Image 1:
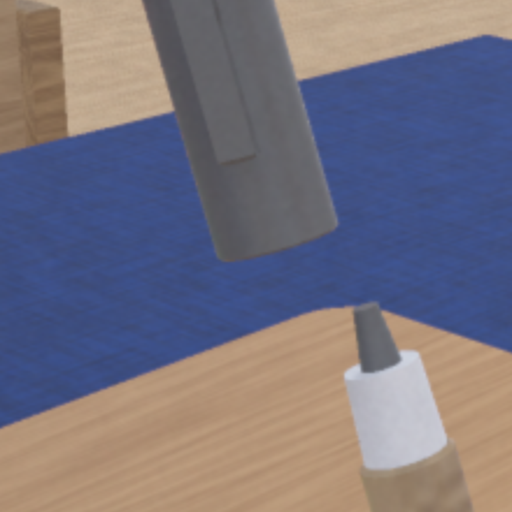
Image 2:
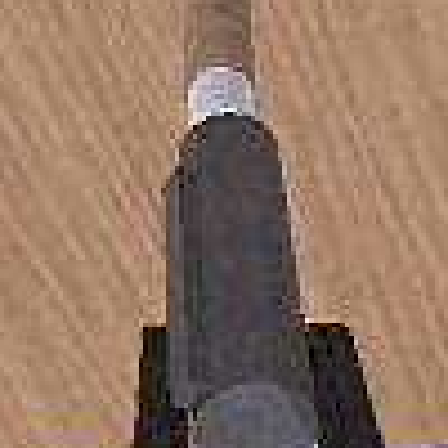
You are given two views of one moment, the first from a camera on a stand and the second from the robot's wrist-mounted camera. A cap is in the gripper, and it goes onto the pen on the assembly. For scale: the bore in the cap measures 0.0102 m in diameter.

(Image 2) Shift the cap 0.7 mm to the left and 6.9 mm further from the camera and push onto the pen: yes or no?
Yes. It's already straight, so go ahead.
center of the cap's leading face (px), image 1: (278, 242)
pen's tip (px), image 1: (365, 306)
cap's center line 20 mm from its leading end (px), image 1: (225, 56)
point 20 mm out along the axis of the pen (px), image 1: (314, 126)
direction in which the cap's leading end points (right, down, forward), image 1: [0.25, 0.96, 0.13]
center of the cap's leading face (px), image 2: (228, 154)
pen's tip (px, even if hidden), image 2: (223, 159)
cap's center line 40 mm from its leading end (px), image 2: (249, 366)
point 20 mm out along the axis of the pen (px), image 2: (228, 249)
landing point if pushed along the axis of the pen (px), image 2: (226, 114)
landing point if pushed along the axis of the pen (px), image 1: (303, 328)
